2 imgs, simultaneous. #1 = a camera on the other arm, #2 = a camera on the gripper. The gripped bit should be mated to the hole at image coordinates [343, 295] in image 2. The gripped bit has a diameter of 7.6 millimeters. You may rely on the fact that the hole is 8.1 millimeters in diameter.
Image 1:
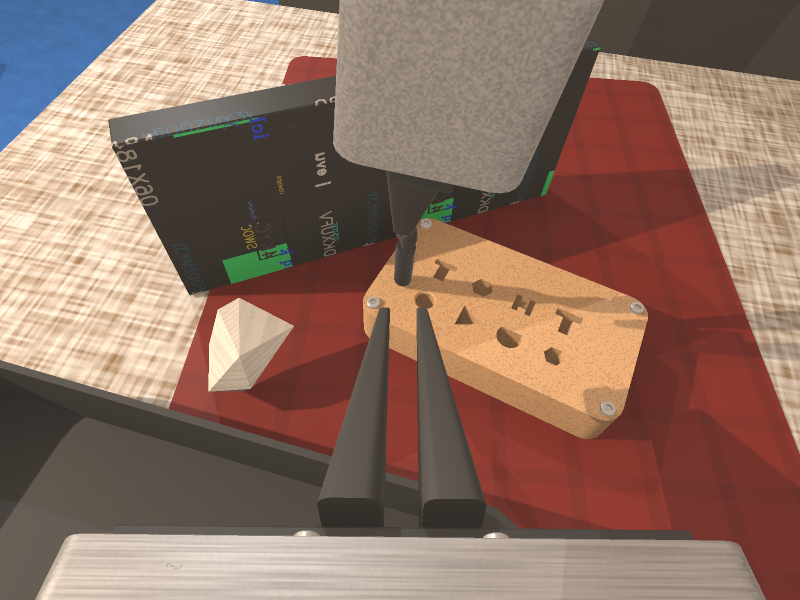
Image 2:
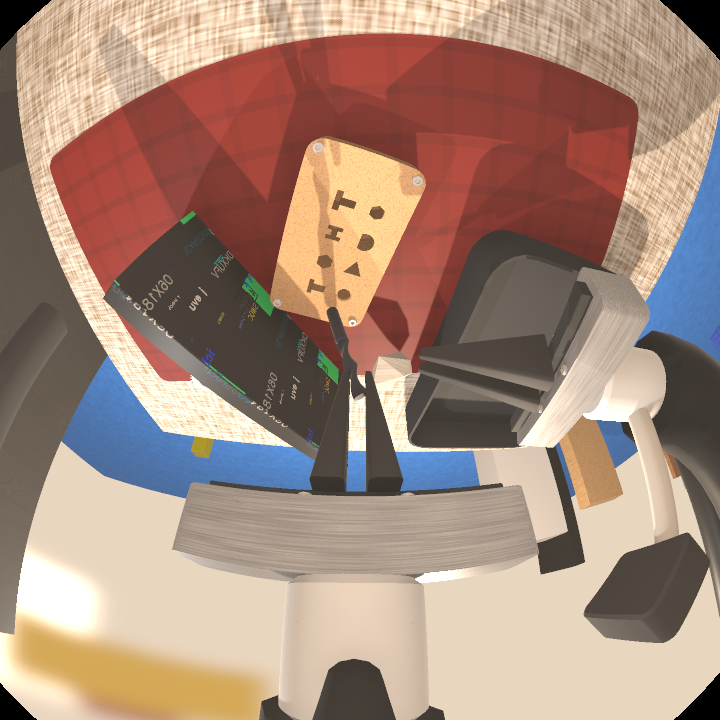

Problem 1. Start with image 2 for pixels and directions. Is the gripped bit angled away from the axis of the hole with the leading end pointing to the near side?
no
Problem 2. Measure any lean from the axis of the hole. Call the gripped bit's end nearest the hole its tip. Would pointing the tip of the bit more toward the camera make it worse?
No
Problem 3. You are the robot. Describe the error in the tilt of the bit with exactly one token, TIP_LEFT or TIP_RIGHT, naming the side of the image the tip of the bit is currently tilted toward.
TIP_LEFT
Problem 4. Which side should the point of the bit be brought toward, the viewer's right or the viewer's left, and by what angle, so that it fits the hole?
The viewer's right, 15°
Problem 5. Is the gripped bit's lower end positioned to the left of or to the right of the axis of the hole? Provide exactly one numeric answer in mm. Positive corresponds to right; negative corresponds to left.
-6.4
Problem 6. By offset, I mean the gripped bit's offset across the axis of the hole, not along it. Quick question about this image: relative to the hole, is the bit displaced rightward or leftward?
It's displaced leftward.
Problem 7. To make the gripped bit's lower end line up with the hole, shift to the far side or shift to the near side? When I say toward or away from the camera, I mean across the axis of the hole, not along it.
near side
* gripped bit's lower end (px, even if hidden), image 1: (402, 278)
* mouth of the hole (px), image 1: (425, 299)
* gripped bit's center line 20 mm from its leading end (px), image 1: (404, 259)
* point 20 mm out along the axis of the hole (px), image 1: (429, 271)
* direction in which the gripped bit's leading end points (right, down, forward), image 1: [-0.03, 0.34, 0.94]
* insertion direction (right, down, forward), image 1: [-0.04, 0.57, 0.82]
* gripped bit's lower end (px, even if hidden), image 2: (331, 311)
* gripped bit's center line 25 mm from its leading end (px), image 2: (339, 335)
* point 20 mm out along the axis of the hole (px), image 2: (342, 314)
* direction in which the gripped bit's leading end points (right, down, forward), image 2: [-0.25, -0.70, 0.67]
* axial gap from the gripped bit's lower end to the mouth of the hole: 2.3 mm
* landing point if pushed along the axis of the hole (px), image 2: (332, 309)
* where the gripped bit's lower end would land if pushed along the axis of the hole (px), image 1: (402, 282)
